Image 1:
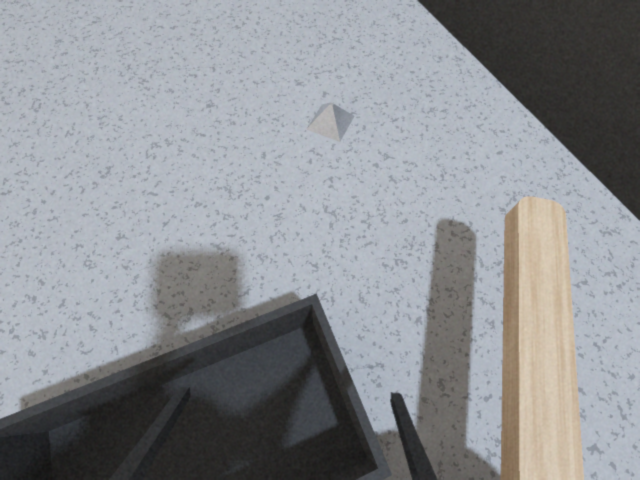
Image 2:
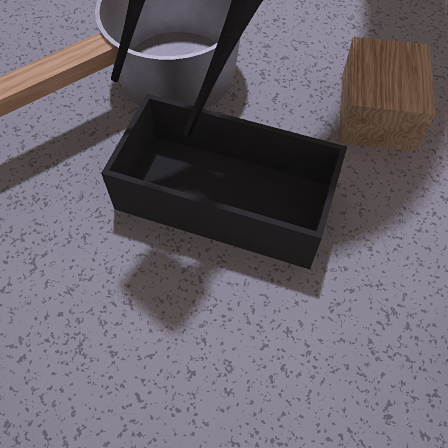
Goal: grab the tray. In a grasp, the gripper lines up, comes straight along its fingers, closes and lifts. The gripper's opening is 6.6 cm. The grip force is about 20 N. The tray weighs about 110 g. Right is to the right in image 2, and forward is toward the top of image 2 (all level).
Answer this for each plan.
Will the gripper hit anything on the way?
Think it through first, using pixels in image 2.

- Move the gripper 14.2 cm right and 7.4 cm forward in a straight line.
Path of the gripper's tip: [149, 106] to [352, 30]
Height above the table: 8.3 cm to 8.3 cm
Nothing is in the way.
Answer: No
